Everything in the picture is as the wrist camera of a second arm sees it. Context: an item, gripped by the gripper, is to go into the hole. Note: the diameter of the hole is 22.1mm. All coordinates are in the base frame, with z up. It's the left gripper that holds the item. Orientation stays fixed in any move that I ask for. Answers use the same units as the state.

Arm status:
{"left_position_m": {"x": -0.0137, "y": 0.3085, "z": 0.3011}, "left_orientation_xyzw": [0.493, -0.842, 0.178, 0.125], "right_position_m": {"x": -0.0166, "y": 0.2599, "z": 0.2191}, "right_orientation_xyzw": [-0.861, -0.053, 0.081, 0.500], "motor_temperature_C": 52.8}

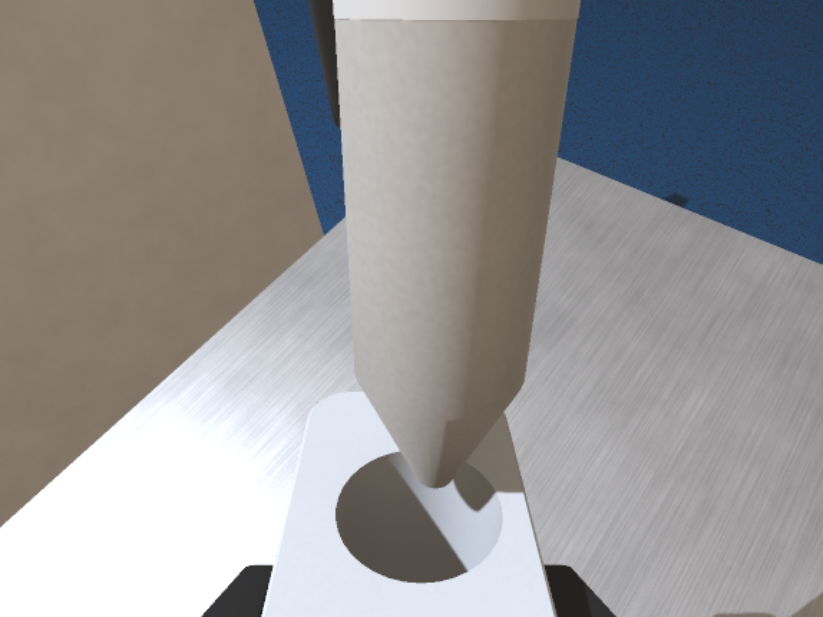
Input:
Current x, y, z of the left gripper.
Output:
{"x": -0.0137, "y": 0.3085, "z": 0.3011}
